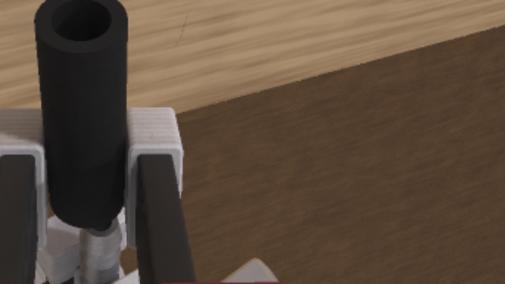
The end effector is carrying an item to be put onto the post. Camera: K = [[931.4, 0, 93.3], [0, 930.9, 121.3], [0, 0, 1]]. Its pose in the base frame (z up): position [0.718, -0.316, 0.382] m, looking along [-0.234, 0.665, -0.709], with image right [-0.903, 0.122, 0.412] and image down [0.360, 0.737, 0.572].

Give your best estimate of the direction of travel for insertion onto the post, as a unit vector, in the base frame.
[0.00, 0.96, -0.29]

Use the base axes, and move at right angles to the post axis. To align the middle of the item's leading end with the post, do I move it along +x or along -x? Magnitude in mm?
3 mm -x

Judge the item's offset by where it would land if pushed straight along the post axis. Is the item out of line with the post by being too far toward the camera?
Yes

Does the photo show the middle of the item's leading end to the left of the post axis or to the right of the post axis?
left

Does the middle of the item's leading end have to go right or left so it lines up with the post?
right

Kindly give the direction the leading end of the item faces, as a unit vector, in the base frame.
[0.04, 0.99, -0.16]

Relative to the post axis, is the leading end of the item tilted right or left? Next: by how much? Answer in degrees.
1 degree right

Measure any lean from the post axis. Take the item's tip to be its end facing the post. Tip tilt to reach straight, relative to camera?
8° away from the camera.

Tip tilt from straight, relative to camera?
8° toward the camera.

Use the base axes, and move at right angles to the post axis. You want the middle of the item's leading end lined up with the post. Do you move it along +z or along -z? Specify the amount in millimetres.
0 mm

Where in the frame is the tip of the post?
[100, 221]

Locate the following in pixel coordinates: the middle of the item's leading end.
[87, 198]

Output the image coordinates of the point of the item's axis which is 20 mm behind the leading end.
[84, 133]

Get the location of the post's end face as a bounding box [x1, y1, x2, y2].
[83, 206, 118, 237]

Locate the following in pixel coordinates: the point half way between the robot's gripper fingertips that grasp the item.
[86, 156]

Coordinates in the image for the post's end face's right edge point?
[118, 221]

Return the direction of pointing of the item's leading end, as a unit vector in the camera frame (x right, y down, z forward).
[0.02, 0.65, 0.76]

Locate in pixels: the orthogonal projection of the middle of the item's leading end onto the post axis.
[101, 193]

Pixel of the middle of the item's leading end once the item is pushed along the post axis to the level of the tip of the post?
[87, 225]
